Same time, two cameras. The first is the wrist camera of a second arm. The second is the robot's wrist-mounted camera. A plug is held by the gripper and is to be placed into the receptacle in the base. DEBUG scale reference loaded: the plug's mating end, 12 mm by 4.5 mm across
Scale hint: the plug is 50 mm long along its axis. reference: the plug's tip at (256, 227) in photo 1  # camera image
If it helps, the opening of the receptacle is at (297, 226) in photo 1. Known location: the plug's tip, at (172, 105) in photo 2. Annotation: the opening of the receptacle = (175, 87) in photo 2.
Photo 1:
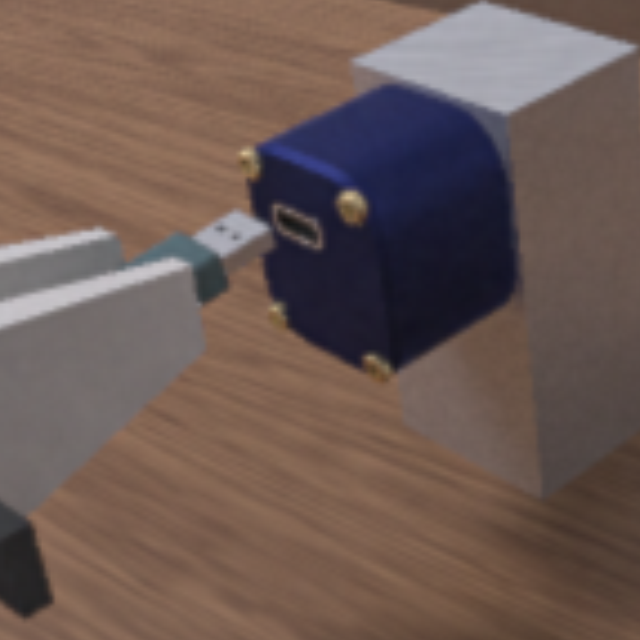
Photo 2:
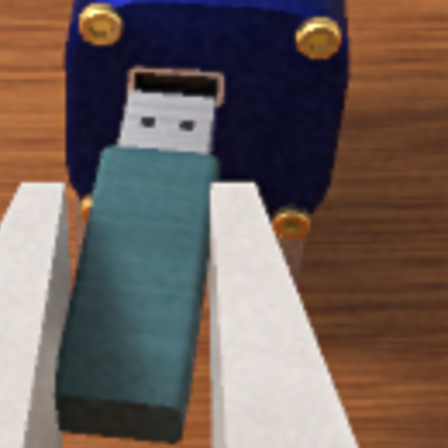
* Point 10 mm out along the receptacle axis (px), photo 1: (257, 248)
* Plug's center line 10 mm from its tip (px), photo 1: (213, 253)
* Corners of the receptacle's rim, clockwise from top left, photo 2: (134, 71), (219, 77), (217, 102), (133, 97)
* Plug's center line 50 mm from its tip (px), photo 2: (117, 418)
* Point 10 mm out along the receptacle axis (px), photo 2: (172, 131)
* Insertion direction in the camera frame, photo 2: [0.05, -0.69, 0.73]
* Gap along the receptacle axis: 9 mm
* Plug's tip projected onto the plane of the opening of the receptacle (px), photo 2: (175, 64)
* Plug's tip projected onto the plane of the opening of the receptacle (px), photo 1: (293, 207)
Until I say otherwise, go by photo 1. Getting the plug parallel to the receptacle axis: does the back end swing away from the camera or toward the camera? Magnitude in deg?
Toward, 8 deg
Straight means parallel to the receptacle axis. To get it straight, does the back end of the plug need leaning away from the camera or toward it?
Toward the camera
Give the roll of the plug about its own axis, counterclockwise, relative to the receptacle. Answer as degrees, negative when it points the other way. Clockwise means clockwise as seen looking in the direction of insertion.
3
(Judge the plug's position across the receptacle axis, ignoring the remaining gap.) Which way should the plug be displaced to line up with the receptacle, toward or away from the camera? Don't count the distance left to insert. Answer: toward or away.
away
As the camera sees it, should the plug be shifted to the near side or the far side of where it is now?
the far side
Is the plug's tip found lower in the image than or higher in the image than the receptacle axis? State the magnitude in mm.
Higher, 4 mm
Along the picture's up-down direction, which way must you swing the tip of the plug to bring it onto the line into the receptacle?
Downward
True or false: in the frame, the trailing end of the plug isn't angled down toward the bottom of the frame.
False
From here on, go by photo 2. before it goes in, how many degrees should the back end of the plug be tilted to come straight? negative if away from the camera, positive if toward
+7°
